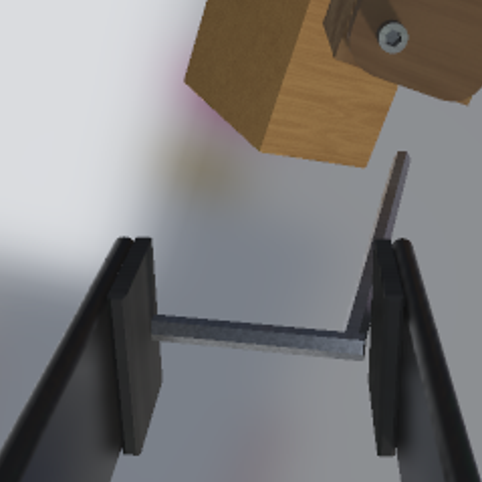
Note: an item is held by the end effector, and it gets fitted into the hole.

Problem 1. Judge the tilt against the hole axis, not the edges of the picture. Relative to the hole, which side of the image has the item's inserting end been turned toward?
Right
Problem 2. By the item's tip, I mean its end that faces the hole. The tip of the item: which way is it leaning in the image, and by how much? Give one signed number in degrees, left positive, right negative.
-12.8°
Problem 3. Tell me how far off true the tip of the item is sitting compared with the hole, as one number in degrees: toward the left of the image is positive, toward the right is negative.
-12.8°
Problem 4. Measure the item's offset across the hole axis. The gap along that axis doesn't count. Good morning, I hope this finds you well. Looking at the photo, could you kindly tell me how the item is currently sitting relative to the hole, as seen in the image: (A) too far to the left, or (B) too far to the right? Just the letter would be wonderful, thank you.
A
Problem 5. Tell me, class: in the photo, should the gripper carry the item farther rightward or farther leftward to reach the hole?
It should carry it farther rightward.
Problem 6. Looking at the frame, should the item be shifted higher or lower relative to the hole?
Higher
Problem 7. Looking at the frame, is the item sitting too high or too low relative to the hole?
Too low
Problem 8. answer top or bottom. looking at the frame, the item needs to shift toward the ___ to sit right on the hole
top
